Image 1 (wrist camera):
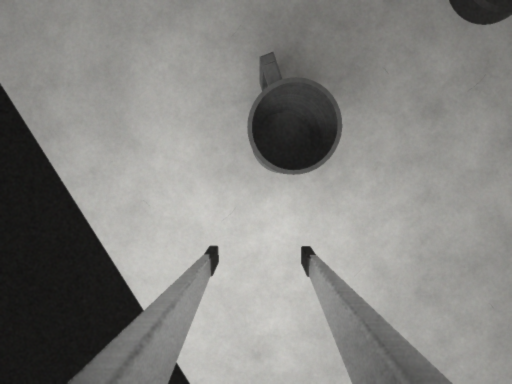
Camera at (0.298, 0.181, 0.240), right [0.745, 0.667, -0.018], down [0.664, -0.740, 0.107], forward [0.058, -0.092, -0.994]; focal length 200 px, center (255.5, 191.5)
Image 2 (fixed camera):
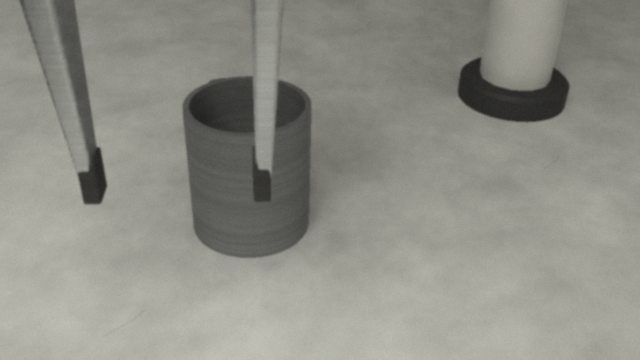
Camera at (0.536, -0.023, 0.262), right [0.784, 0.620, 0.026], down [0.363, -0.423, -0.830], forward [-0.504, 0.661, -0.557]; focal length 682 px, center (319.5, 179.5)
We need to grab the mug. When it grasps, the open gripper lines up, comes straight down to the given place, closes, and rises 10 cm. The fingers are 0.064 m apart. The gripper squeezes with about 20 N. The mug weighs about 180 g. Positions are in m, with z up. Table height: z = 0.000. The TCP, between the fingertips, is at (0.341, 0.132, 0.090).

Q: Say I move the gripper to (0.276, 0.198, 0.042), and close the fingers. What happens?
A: It's held firmly, and lifts cleanly.

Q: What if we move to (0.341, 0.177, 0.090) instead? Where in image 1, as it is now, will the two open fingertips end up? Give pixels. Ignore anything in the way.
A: (256, 212) and (341, 212)

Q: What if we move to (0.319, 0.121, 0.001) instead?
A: (213, 218) and (266, 218)

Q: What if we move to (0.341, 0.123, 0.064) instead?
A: (218, 249) and (288, 249)

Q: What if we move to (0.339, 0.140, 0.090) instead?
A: (223, 245) and (305, 245)
